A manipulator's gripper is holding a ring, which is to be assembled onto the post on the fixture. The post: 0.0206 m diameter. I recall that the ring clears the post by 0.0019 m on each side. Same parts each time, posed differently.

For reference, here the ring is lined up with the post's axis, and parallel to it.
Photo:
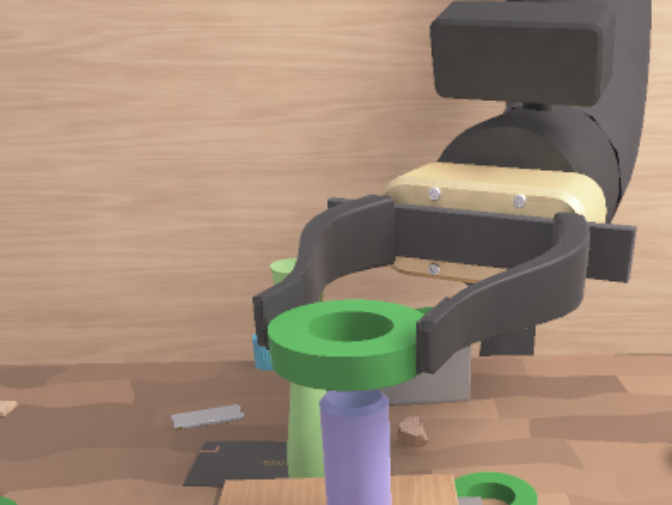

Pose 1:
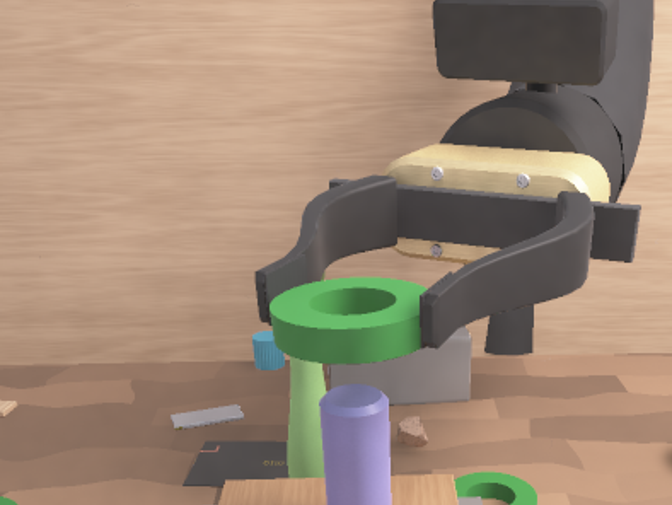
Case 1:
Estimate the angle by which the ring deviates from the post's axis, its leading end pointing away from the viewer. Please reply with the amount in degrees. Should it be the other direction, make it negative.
-0.8

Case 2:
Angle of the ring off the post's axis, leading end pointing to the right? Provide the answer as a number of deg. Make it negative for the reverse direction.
+1.8

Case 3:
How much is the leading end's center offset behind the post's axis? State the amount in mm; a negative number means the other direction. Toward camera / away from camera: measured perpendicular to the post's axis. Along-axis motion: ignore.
+1.9
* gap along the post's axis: 18.1 mm

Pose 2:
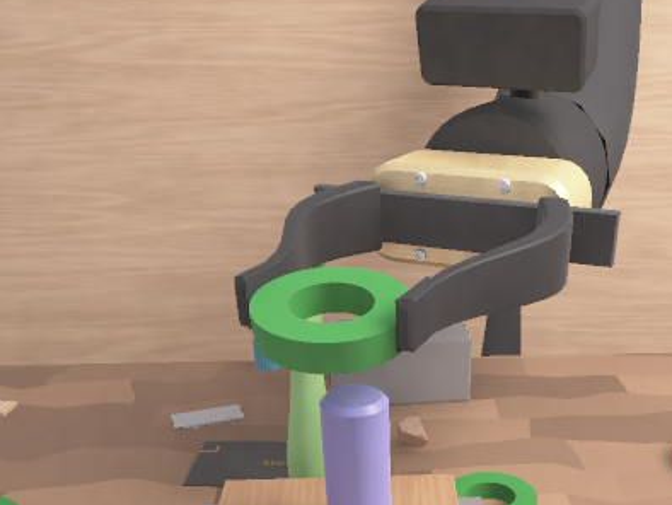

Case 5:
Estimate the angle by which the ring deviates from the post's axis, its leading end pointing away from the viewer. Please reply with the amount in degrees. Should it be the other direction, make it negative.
+8.5

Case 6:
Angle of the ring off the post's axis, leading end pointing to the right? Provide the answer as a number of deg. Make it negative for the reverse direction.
+1.0

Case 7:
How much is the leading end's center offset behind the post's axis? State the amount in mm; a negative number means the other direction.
+6.6
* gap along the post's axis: 17.0 mm

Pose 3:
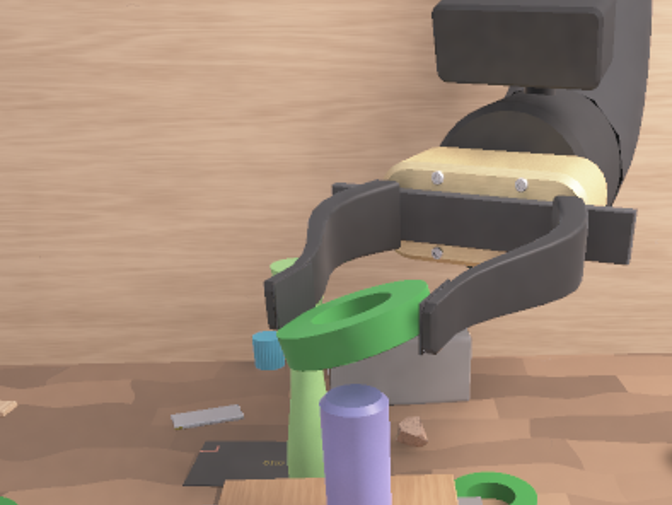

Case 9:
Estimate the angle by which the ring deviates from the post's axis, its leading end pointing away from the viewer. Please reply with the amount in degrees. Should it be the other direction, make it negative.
-7.5

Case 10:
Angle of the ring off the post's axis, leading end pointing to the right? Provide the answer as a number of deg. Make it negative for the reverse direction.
+16.9

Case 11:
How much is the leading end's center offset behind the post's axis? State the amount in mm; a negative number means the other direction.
+7.4
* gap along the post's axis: 14.3 mm

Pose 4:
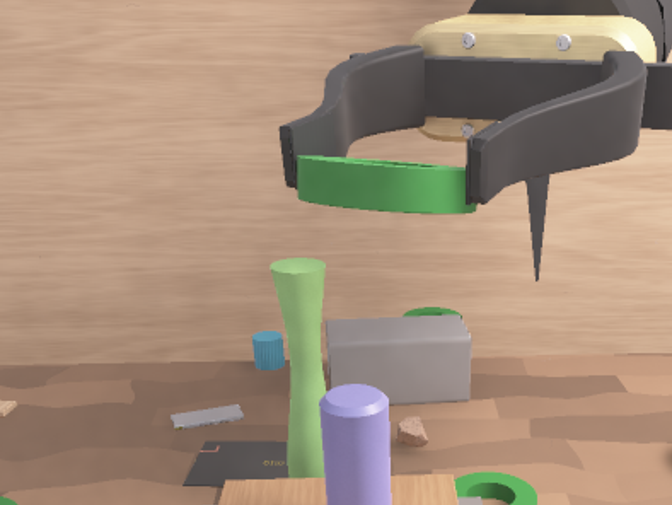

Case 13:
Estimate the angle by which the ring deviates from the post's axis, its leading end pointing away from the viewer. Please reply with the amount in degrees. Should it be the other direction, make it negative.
-7.6

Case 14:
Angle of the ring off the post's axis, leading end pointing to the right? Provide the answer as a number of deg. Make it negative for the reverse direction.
-4.1

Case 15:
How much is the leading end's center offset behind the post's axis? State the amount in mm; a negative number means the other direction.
-2.1
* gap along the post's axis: 54.2 mm

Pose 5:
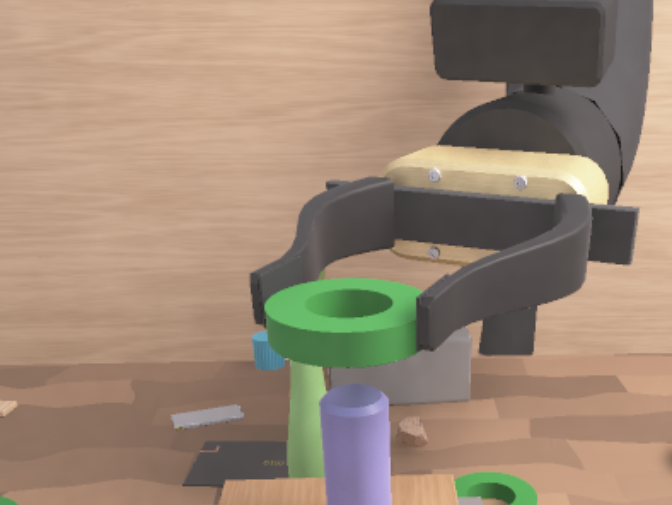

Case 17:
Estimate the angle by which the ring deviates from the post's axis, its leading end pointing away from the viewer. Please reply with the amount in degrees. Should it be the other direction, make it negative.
-0.1

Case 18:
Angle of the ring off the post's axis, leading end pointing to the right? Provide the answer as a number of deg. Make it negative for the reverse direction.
+0.1

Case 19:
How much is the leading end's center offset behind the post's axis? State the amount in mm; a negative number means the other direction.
-0.2
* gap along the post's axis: 18.2 mm

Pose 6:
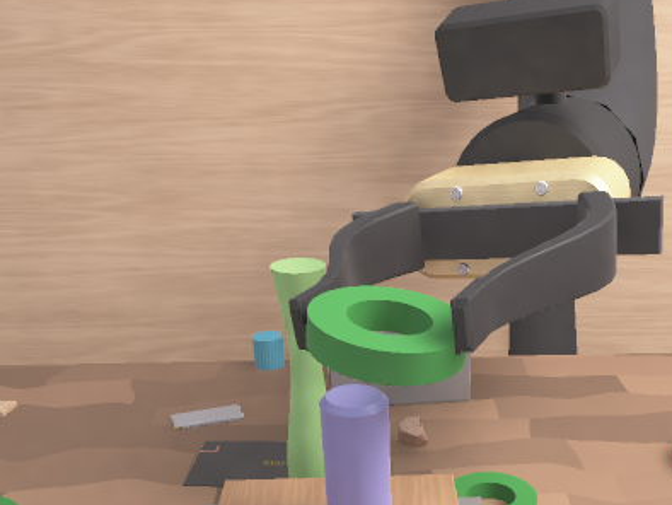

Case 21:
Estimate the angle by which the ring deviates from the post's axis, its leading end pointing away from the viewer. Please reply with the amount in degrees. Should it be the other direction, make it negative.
+3.4

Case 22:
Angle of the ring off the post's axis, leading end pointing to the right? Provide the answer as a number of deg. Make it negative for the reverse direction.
-7.0

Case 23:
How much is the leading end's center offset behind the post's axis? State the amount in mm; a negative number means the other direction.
+0.6
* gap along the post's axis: 14.0 mm

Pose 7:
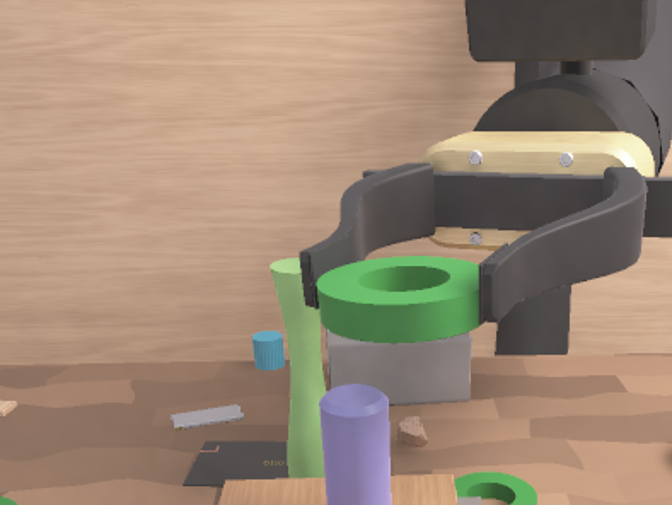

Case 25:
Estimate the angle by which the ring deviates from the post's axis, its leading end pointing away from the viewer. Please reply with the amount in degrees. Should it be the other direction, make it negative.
-1.6

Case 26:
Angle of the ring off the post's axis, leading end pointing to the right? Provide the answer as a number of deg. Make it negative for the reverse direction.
+2.4

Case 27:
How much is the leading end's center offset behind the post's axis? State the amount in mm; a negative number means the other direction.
-8.6
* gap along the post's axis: 27.4 mm
